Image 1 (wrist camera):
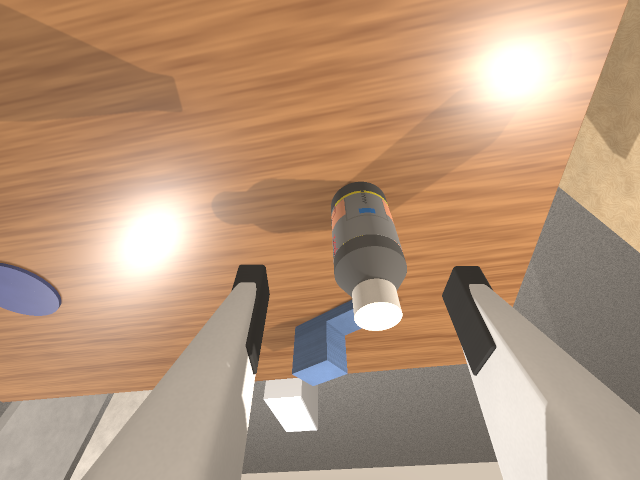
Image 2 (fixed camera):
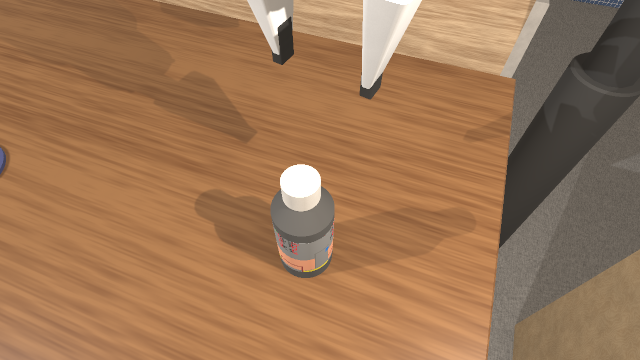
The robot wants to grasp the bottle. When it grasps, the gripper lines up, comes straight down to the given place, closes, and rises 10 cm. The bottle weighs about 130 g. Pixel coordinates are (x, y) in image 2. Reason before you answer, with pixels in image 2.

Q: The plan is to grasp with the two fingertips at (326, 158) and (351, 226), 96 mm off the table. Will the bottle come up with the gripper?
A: Way in: clear.
Between the pads: nothing. They close 5 mm to the side of it.
Answer: No.
